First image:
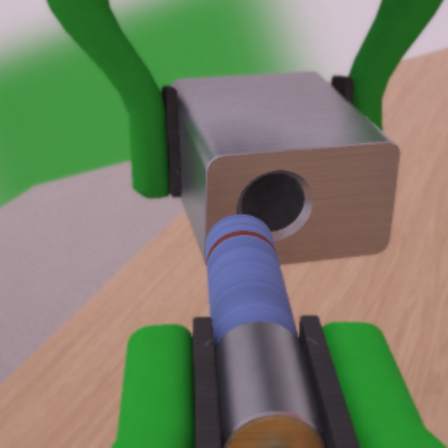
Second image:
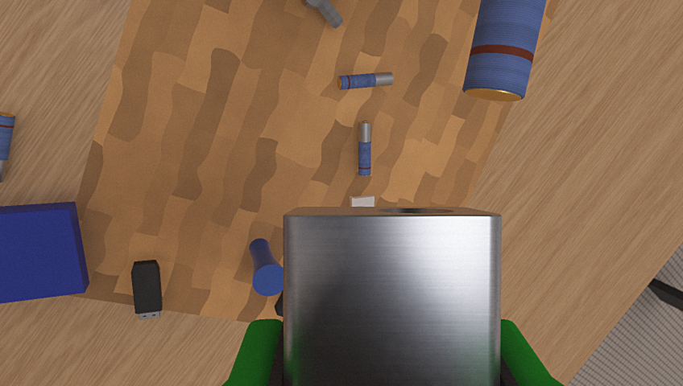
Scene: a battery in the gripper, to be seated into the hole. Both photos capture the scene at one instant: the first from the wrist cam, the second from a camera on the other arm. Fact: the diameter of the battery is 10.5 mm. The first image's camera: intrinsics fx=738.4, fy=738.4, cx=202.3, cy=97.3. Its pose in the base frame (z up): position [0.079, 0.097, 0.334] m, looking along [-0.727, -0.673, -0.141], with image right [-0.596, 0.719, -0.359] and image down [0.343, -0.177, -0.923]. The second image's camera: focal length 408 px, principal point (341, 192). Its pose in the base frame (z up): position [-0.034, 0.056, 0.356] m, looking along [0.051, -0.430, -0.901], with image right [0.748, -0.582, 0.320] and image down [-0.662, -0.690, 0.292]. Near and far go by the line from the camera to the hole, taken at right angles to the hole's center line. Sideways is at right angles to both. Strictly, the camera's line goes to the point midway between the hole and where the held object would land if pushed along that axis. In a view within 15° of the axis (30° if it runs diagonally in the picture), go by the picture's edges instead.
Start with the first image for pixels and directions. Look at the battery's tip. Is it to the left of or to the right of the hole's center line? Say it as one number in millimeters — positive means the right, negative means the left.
-8.3

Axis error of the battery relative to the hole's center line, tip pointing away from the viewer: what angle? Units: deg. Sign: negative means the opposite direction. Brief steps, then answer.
Tip at (239, 244)
30 mm back along its center line: (259, 368)
If it were straight, that would be at (304, 382)
The difference has a component of 30.4 px toward the viewer
At about 6.58 px/mm, that's 30.4 / 6.58 = 4.6 mm
Its rear end leans asin(4.6 / 30) = 9° that way, so its tip points away from the viewer
Answer: 9

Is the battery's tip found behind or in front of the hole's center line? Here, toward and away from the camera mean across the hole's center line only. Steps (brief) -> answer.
The first image: tip at (239, 244), hole at (275, 206)
The second image: tip at (492, 95), hole at (415, 210)
Let g be the gap along the axis, d the offset away from the first image's camera, and s the offset to the right in the first image
s ≈ -8.3 mm
In the first image it looks 2.1 mm out along the axis: 0.56 g + 0.83 d + 0.04 s = 2.1
In the second image it looks 20.3 mm out along the axis: 1.0 g + 0.05 d - 0.04 s = 20.3
Solving: g = 20.5 mm, d = -10.9 mm
Answer: in front

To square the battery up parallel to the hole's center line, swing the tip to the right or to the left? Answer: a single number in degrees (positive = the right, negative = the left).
-7
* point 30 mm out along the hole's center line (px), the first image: (335, 304)
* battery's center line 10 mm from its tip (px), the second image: (504, 37)
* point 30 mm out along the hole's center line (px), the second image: (415, 53)
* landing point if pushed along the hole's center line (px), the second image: (491, 212)
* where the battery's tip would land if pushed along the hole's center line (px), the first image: (210, 182)

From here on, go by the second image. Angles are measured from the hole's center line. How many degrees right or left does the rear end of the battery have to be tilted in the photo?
11° left.
